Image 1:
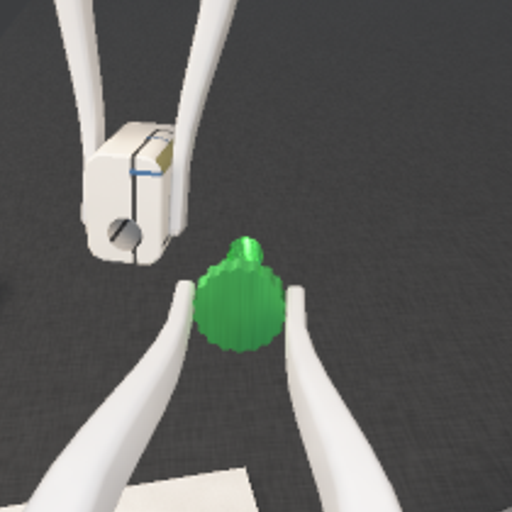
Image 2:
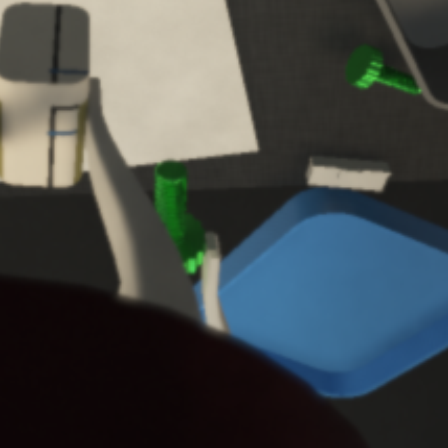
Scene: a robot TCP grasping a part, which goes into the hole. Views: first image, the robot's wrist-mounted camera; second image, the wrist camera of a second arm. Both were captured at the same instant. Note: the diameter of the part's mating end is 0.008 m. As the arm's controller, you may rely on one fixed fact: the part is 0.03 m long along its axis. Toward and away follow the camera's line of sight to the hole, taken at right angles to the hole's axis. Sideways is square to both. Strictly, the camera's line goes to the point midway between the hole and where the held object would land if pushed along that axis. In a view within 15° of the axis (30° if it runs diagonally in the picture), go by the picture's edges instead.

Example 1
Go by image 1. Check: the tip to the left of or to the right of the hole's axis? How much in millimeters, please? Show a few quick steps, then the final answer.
Tip at [245, 252], hole at [125, 234]
Gap along the axis ≈ 10.7 mm
Pushed straight in, it lands at [251, 235]
Its miss has a component of 111.0 px to the right
Scale that way ≈ 4.01 px/mm
Offset = 111.0 / 4.01 = 27.7 mm
Final answer: Right, 27.7 mm
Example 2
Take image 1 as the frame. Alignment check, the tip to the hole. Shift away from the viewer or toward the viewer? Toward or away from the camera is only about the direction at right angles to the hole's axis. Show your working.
Image 1: tip at [245, 252], hole at [125, 234]
Image 2: tip at [171, 169], hole at [43, 123]
Let g be the gap along the axis, d the offset away from image 1's camera, and s the offset to the right in image 1
s ≈ 27.6 mm
In image 1 it looks -13.1 mm out along the axis: 0.46 g + 0.88 d - 0.12 s = -13.1
In image 2 it looks 10.5 mm out along the axis: 0.73 g - 0.62 d - 0.28 s = 10.5
Solving: g = 10.8 mm, d = -16.7 mm
Final answer: Away
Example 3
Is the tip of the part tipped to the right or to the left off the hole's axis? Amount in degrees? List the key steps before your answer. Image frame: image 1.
Tip at [245, 252]
30 mm back along its center line: [239, 310]
If it were straight, that would be at [223, 309]
The difference has a component of 13.8 px to the right
At about 4.9 px/mm, that's 13.8 / 4.9 = 2.8 mm
Its back end leans asin(2.8 / 30) = 5° that way, so its tip points to the left
Final answer: Left, 5°
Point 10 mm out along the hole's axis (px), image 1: [113, 250]
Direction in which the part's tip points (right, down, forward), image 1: [0.04, -0.39, 0.92]
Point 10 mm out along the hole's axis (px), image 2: [43, 152]
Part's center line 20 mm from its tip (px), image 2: [170, 223]
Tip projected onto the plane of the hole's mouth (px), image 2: [176, 138]
